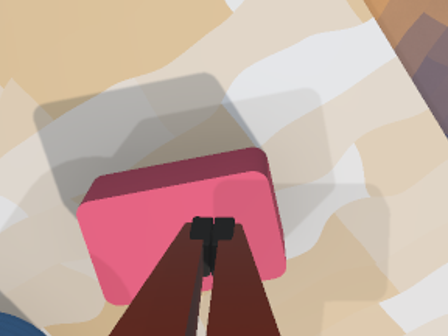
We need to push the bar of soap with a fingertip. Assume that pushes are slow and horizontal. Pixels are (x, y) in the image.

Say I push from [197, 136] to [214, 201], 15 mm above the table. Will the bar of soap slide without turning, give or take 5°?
No.
